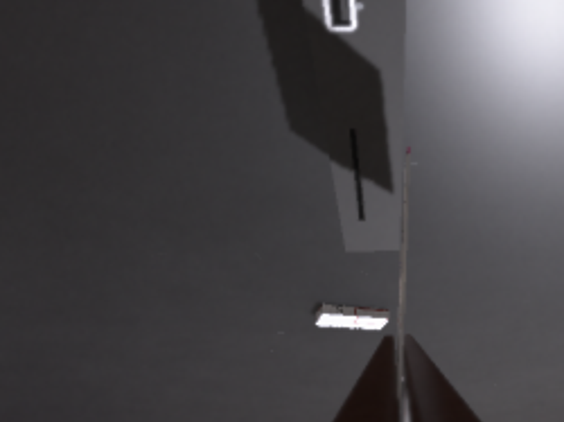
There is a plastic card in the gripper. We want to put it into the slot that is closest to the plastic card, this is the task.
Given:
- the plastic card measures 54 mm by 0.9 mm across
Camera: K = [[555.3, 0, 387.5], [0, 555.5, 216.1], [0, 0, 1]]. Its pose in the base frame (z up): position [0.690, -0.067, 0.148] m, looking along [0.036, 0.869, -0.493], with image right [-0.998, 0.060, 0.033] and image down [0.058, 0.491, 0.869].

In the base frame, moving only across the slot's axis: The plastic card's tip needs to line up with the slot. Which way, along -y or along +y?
+y

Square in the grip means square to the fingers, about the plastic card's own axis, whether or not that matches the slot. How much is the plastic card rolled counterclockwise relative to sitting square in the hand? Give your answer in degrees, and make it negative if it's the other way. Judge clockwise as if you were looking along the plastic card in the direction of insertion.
0

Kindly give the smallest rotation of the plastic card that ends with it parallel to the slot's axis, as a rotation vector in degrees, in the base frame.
[8, -5, 0]

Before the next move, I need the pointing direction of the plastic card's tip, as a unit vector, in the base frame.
[-0.09, -0.14, -0.99]

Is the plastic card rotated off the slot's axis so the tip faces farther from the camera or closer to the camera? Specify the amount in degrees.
Closer, 8°

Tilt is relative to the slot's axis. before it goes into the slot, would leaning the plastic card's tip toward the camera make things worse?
yes

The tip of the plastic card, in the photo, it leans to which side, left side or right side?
right

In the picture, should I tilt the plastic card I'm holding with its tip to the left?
Yes

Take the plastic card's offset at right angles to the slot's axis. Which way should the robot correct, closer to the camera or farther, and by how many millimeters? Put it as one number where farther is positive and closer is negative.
+12.4 mm

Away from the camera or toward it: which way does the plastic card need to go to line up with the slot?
away
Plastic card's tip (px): (405, 187)
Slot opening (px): (357, 181)
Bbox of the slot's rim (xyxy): [349, 131, 363, 219]
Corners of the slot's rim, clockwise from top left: (349, 131), (355, 131), (363, 219), (358, 219)
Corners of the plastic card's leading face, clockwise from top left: (406, 148), (410, 148), (404, 217), (402, 217)
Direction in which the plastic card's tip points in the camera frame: [0.05, -0.93, 0.36]
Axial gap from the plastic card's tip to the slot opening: 11.2 mm
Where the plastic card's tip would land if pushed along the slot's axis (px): (404, 158)
